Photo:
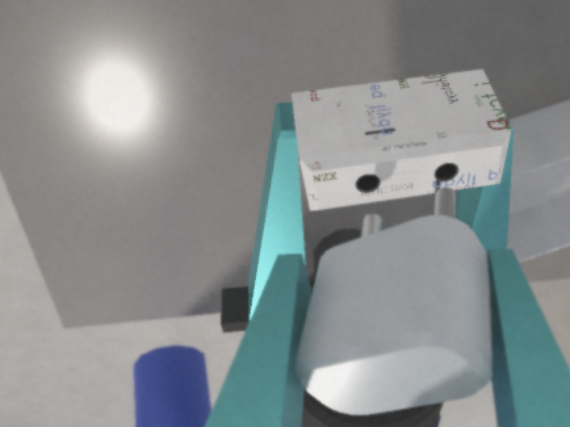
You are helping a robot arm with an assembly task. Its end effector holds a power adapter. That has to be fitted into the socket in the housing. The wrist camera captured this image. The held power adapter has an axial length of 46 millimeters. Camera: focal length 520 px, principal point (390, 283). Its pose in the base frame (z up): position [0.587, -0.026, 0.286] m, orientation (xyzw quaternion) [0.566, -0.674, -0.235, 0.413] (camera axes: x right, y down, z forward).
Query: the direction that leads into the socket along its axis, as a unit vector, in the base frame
[0.00, -0.12, -0.99]
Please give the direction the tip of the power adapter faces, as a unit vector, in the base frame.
[-0.08, -0.38, -0.92]
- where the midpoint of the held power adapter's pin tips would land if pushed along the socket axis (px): (401, 183)
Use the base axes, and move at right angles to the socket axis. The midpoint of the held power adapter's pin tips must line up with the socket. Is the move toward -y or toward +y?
-y
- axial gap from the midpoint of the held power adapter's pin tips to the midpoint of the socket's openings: 8 mm
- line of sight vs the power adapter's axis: 42°
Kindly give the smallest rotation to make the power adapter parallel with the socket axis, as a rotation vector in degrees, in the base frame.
[16, -5, 1]
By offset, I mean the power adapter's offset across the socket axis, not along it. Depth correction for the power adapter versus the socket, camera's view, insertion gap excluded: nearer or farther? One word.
nearer
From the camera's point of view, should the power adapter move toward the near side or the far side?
Toward the near side.
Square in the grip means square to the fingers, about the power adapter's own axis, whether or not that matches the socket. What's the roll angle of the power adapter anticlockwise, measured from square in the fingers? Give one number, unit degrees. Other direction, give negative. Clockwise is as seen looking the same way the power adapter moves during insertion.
28
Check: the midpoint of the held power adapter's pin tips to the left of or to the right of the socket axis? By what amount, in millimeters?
2 mm left
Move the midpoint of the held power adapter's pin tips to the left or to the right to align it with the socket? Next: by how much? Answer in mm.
2 mm right
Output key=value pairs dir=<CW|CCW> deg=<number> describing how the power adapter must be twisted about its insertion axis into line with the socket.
dir=CW deg=28
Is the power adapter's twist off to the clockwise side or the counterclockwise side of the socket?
counterclockwise
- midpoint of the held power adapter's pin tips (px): (408, 206)
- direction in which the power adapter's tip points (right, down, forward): [0.10, -0.77, 0.63]
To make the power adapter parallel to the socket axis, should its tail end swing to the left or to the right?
right
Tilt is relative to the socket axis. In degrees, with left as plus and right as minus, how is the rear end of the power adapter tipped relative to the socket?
+14°
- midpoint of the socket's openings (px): (407, 177)
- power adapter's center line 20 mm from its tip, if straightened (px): (427, 275)
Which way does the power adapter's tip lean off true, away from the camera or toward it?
Away
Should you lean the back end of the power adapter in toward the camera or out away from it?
away
